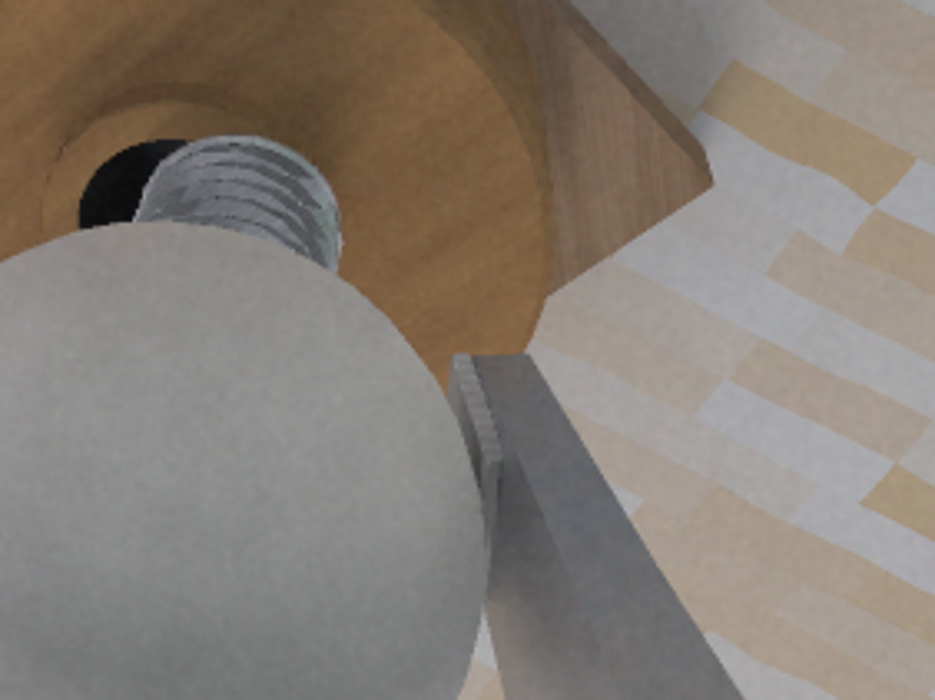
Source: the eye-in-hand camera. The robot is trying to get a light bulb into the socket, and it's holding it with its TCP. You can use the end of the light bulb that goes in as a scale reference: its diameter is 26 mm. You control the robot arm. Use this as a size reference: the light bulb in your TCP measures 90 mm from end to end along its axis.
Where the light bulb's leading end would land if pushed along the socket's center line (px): [247, 198]
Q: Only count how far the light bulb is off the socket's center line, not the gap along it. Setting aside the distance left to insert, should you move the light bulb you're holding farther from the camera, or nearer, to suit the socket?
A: Farther
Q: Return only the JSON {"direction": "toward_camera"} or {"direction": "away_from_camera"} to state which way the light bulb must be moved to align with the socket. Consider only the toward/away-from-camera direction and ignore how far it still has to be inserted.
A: {"direction": "away_from_camera"}
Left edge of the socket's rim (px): [80, 201]
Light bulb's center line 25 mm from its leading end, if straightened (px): [212, 327]
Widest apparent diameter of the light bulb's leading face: 186 px
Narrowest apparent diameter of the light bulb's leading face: 159 px
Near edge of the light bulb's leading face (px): [267, 140]
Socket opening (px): [179, 232]
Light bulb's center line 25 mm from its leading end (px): [213, 329]
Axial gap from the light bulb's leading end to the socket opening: 5.4 mm
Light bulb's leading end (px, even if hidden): [242, 218]
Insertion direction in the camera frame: [0.18, -0.44, 0.88]
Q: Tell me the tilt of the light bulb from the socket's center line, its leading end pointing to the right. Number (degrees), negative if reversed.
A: 0
